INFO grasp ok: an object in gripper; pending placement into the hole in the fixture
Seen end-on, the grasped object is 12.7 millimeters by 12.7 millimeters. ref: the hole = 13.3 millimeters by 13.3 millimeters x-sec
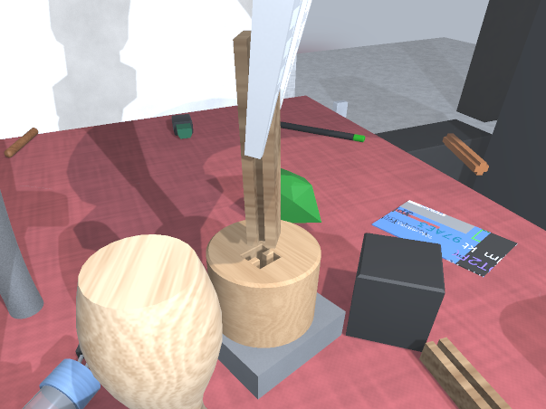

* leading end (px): [264, 238]
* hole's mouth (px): [261, 255]
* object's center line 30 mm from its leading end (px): [262, 179]
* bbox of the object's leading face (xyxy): [247, 229, 280, 248]
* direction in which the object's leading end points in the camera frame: [0.06, 0.76, 0.64]
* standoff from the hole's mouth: 10 mm
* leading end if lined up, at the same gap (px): [261, 238]
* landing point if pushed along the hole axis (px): [264, 255]
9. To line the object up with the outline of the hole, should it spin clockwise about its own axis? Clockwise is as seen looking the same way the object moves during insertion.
yes
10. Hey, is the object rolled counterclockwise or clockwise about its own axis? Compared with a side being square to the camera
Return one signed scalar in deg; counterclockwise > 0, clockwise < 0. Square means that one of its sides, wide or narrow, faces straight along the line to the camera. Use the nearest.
-14
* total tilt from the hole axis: 3°
